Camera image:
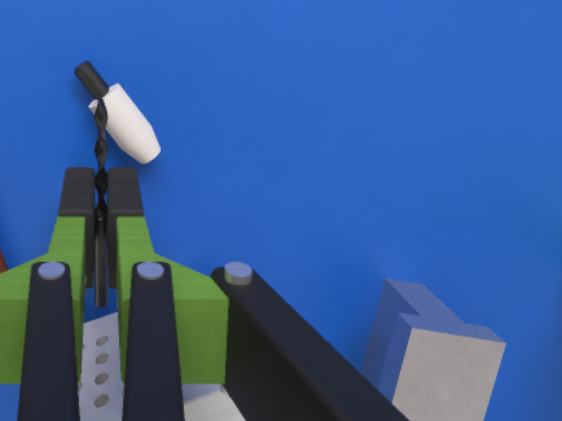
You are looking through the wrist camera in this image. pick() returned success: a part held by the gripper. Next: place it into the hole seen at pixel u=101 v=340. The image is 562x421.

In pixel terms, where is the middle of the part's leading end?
[101, 303]
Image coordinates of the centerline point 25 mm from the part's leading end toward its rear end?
[101, 219]
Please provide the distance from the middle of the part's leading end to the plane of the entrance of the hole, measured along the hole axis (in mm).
11
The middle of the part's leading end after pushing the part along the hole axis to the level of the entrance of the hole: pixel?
[115, 339]
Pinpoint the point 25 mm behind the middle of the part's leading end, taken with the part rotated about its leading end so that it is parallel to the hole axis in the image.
[68, 222]
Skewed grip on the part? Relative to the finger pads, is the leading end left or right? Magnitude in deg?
0°
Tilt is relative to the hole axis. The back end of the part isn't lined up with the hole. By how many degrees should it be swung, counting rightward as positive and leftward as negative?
-19°
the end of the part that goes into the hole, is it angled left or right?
left
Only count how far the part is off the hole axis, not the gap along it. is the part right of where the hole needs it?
yes
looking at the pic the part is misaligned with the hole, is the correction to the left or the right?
to the left
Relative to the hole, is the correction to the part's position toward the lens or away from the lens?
Away from the lens
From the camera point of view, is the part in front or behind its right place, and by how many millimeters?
In front, 2 mm
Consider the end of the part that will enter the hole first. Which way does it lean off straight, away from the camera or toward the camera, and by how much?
Away from the camera, 8°
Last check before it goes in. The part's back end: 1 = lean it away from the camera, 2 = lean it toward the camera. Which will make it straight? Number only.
1
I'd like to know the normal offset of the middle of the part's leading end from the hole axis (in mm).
4
